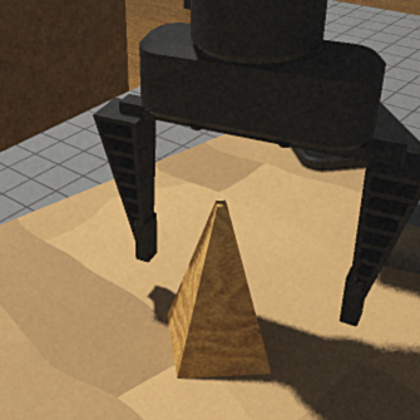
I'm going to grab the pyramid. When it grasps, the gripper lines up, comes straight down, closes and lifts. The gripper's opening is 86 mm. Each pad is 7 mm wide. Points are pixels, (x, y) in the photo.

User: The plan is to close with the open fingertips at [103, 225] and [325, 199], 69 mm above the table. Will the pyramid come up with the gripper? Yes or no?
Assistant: Yes
